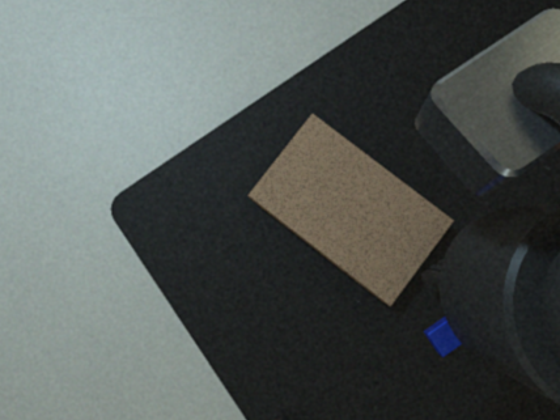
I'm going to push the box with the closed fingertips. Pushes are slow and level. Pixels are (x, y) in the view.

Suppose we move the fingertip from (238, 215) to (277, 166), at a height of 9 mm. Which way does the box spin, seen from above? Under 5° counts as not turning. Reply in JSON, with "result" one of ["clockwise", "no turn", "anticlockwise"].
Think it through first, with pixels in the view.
In the view, it goes mostly up.
The center of mass is at (347, 208).
The push's line passes left of the center of mass.
Pushing up, left of the center of mass, turns it clockwise.
Answer: {"result": "clockwise"}
